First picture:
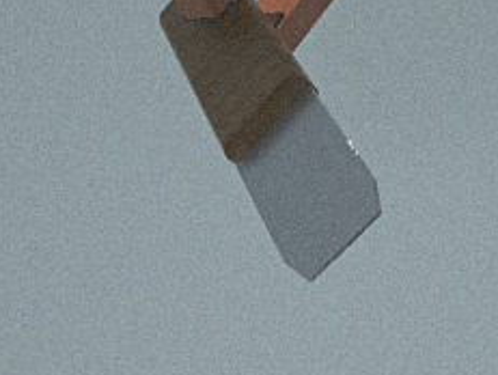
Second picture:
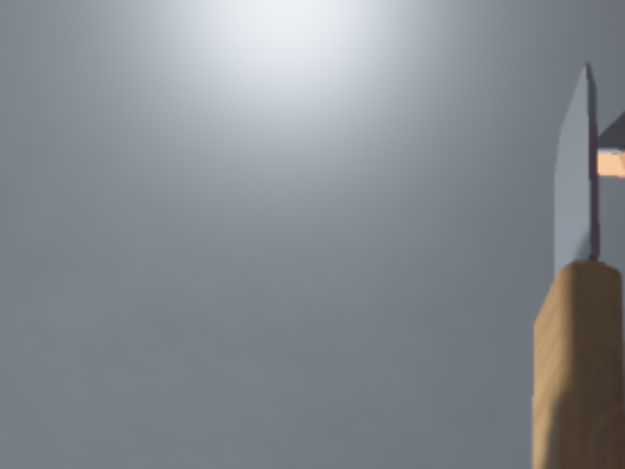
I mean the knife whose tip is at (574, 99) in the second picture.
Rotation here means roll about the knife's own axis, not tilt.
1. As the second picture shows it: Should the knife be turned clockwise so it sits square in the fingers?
No
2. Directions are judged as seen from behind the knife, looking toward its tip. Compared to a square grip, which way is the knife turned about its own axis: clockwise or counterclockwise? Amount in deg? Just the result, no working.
Clockwise, 15.7°
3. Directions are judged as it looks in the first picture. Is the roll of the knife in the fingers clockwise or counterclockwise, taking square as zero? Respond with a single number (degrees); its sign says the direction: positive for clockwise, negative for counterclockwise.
-15.7
